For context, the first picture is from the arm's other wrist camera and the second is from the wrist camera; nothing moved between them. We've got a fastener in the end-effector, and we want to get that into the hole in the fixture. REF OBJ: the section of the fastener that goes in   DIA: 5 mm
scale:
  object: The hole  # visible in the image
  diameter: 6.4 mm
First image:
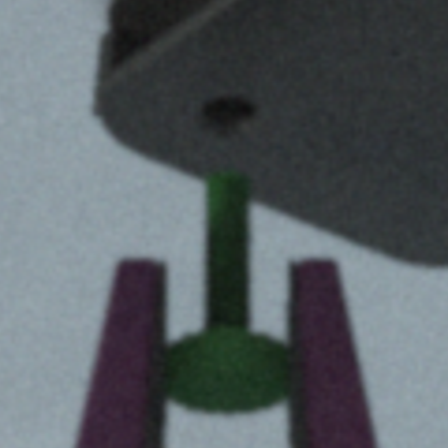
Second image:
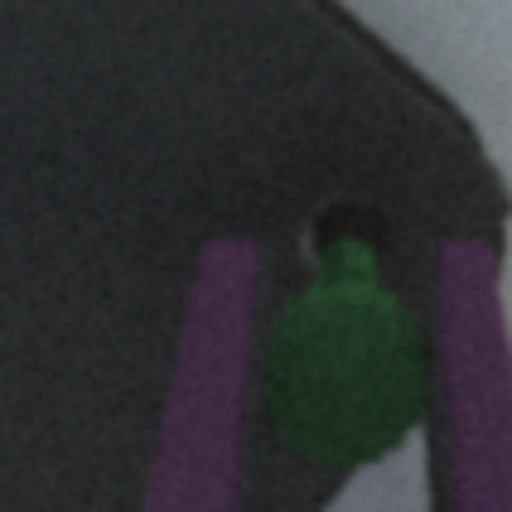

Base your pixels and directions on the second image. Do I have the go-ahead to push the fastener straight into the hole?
Yes. It's lined up and straight, so slide it straight in.
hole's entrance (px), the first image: (229, 117)
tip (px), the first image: (227, 180)
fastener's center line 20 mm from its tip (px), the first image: (227, 381)
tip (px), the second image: (347, 267)
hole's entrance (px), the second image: (345, 240)
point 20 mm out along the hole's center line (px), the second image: (345, 337)
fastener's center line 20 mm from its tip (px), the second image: (346, 377)
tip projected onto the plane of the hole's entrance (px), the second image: (347, 236)
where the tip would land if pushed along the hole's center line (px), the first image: (228, 119)
